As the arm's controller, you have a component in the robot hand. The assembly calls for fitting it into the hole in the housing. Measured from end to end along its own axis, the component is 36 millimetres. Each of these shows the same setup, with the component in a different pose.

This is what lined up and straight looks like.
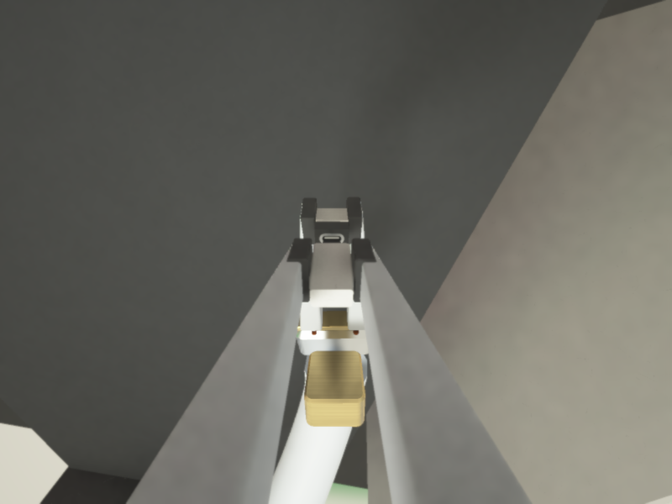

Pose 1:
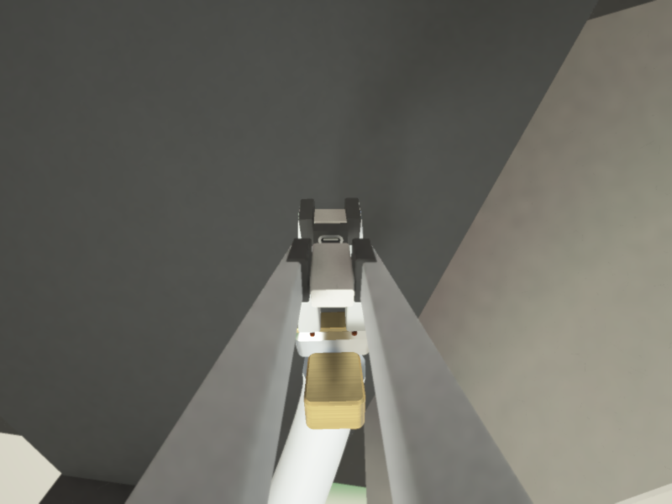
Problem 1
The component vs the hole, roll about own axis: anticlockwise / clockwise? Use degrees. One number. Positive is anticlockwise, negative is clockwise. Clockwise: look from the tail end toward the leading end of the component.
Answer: 0.0
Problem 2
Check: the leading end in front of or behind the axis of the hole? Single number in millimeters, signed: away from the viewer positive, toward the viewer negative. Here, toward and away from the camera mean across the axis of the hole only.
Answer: 0
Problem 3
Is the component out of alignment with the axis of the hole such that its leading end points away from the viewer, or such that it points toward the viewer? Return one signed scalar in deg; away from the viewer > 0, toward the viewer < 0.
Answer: -0.1
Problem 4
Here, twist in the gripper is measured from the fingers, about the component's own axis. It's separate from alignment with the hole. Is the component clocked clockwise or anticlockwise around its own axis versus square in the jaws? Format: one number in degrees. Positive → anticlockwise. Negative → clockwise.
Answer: 0.0

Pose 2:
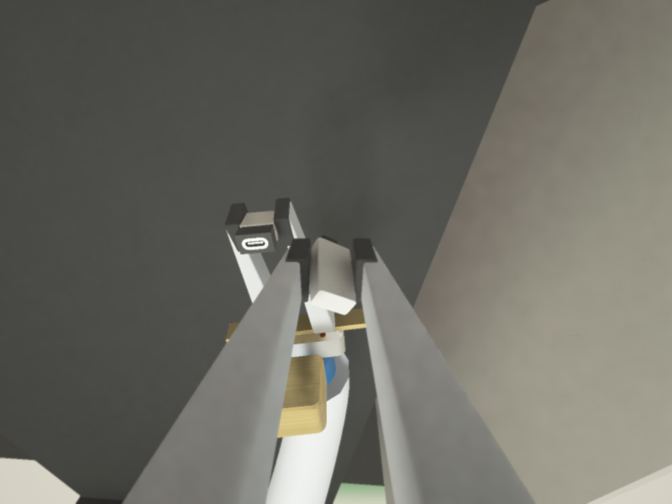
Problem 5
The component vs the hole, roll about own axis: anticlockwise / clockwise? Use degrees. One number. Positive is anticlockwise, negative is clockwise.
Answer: -32.9
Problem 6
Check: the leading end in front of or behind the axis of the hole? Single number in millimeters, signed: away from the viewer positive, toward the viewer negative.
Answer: -8
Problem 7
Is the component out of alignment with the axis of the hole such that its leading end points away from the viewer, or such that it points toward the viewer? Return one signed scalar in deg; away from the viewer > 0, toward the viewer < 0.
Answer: -6.1
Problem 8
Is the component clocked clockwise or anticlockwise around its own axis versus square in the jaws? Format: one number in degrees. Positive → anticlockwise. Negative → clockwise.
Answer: -28.6

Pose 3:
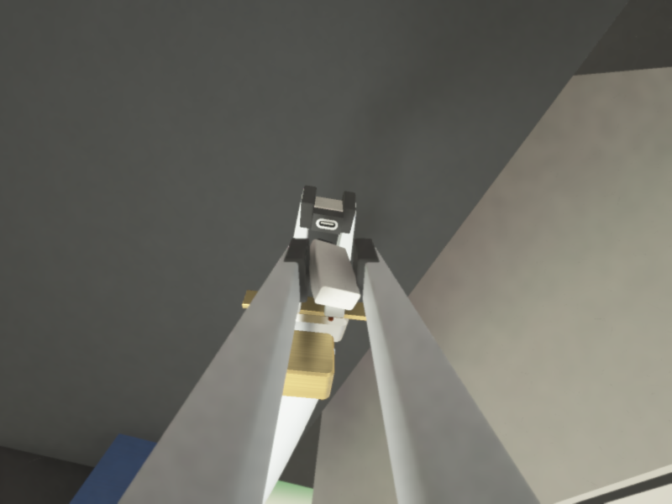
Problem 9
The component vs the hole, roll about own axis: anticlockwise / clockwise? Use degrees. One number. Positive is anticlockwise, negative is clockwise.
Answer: -13.7
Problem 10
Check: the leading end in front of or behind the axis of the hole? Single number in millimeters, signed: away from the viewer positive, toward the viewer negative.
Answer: -1
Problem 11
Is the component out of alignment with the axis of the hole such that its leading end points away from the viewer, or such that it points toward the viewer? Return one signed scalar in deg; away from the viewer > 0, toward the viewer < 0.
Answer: -0.4
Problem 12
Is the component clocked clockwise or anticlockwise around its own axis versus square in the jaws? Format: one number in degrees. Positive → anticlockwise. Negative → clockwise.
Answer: -23.2

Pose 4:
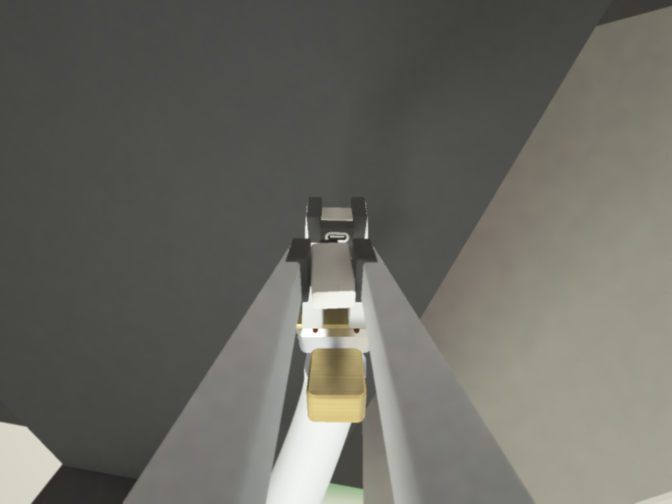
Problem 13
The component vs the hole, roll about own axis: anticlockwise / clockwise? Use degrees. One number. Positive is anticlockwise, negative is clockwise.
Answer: 0.9
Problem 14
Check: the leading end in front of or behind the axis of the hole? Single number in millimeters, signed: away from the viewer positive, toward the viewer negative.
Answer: -1
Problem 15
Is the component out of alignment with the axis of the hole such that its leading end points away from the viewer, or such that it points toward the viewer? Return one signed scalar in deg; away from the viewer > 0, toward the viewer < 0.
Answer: -2.1
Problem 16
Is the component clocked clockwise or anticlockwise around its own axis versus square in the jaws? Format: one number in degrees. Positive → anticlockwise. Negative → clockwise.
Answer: -0.1

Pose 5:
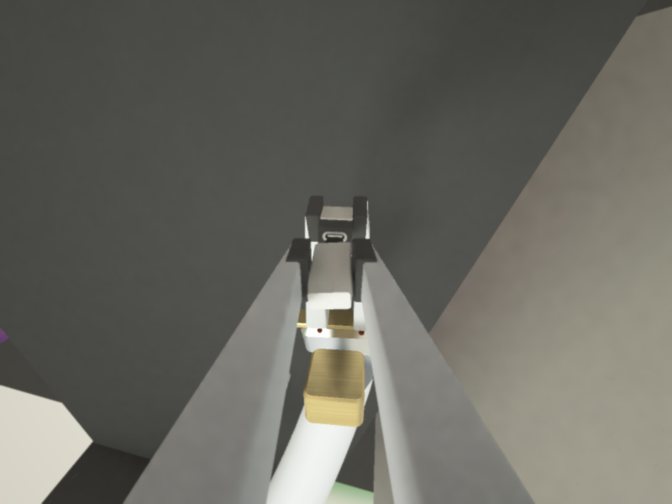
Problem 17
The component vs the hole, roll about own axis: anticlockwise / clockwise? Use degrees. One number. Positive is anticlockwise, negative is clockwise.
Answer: 5.1
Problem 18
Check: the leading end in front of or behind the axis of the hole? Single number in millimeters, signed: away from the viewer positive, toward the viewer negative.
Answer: 0
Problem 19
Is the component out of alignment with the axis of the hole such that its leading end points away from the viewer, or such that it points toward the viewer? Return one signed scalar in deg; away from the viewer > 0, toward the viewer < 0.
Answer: -3.0
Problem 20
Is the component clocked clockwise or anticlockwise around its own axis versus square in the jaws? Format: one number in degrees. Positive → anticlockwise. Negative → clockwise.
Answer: 5.3

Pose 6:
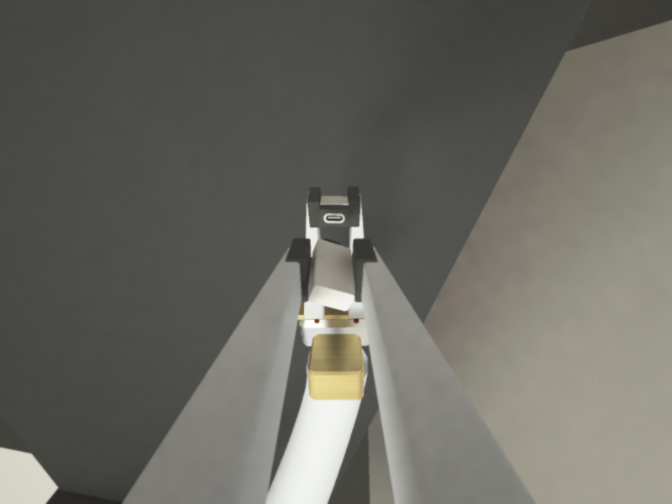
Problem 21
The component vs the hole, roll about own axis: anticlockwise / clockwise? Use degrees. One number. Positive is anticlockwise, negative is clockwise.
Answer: -19.7
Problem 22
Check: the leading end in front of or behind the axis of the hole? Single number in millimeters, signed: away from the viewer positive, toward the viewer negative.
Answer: 2
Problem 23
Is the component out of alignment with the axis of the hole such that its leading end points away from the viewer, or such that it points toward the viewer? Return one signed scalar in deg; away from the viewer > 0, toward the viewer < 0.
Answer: -4.0
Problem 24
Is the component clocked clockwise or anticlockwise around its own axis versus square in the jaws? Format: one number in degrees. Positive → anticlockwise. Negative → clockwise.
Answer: -19.7

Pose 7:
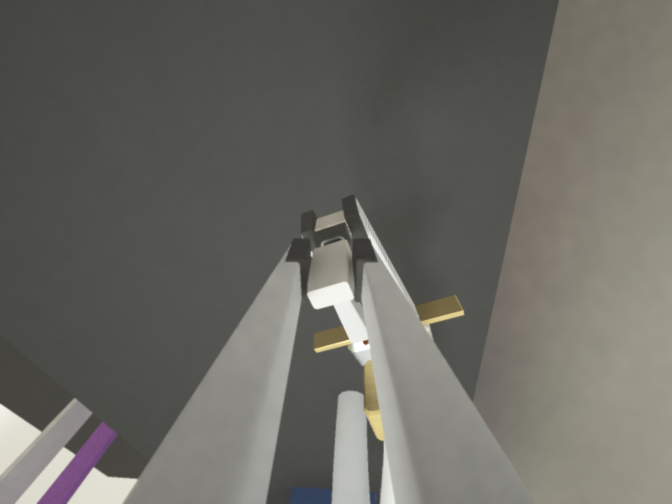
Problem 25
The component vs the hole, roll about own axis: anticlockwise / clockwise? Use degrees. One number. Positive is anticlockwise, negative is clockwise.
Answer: 0.0
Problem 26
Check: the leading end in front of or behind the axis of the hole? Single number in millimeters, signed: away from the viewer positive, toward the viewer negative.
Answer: 0
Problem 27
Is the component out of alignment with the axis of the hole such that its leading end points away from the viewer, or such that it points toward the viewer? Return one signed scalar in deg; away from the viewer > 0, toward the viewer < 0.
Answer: -0.1
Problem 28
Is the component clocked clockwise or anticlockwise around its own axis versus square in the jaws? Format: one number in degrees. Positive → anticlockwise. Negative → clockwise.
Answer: 20.8
